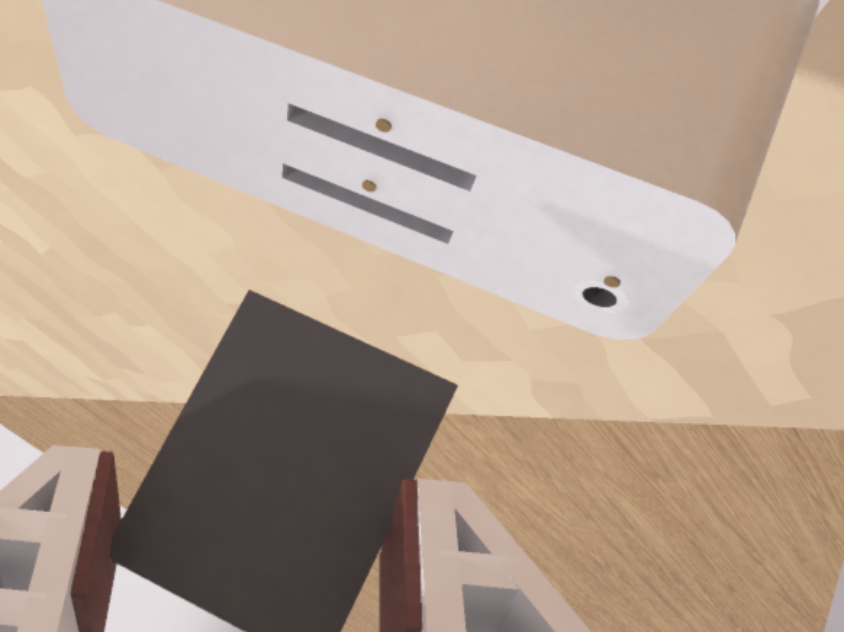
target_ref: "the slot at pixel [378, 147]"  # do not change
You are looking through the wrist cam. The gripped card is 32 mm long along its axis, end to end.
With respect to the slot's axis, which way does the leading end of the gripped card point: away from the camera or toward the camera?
toward
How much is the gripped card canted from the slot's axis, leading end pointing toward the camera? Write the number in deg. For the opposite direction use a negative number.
4
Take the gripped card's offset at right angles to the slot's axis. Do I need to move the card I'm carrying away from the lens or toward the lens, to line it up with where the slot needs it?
I need to move it away from the lens.
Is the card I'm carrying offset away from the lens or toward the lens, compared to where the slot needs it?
It's offset toward the lens.
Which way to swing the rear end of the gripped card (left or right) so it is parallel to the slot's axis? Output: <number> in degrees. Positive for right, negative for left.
1
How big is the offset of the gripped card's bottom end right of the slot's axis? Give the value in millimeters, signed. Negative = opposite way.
7.0
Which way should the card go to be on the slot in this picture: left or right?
left
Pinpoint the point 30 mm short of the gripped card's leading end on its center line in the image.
(219,594)
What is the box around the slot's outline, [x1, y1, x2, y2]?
[286, 103, 476, 191]
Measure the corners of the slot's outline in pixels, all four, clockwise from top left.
(288,103), (476,175), (470,191), (286,120)
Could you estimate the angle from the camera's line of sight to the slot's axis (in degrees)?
54 degrees
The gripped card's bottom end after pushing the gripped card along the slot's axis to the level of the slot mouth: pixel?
(457,118)
